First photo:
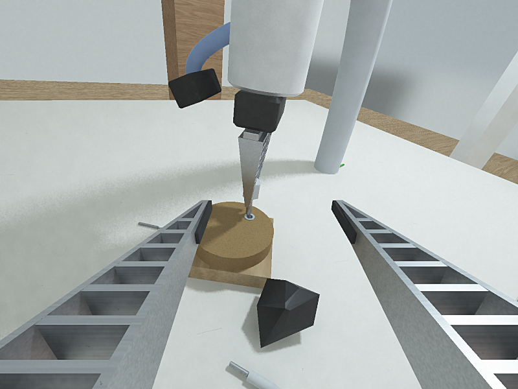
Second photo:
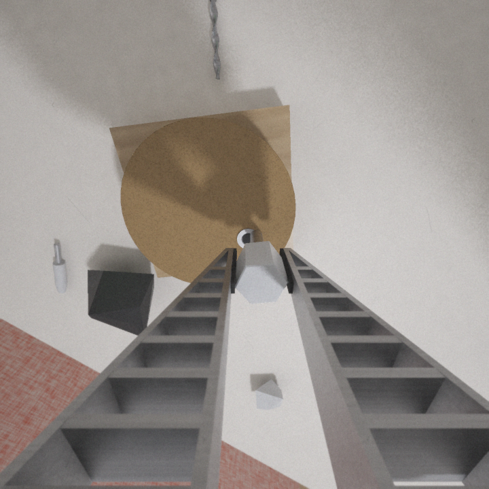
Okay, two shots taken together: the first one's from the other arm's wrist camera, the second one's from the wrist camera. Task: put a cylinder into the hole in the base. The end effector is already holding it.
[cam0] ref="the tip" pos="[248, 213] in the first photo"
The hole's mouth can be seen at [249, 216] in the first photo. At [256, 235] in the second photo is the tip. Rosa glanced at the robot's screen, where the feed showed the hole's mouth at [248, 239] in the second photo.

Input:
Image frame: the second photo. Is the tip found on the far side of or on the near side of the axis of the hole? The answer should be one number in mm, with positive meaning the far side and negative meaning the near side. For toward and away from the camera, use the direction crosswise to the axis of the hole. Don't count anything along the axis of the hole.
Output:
-3
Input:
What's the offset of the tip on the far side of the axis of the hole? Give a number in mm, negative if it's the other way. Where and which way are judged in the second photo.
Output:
-3
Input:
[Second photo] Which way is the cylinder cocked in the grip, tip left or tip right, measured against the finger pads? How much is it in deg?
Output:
0°
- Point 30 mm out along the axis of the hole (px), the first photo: [252, 197]
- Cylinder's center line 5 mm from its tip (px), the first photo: [248, 210]
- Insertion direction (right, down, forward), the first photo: [-0.13, 0.82, 0.56]
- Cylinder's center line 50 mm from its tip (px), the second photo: [261, 284]
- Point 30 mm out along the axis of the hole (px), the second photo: [249, 265]
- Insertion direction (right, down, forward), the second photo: [0.00, -0.44, 0.90]
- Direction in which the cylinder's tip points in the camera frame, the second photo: [0.00, -0.44, 0.90]
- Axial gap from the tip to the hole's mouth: 0 mm
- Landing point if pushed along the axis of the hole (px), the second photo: [256, 234]
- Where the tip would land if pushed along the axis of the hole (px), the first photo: [248, 213]
